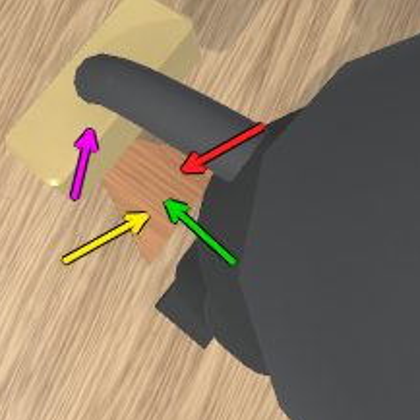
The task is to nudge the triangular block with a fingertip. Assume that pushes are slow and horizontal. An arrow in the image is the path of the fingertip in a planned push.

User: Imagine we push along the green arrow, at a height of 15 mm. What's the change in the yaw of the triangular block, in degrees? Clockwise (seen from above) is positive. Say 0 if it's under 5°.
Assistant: 0
